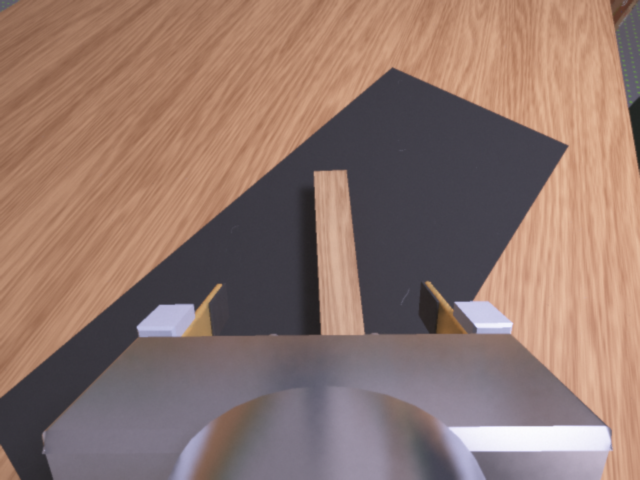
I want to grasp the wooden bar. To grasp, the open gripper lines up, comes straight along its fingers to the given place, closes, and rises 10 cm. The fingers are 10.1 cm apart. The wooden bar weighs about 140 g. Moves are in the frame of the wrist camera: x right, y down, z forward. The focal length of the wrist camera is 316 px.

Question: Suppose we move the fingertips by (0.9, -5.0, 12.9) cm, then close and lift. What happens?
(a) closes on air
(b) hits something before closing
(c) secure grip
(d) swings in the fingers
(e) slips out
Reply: a
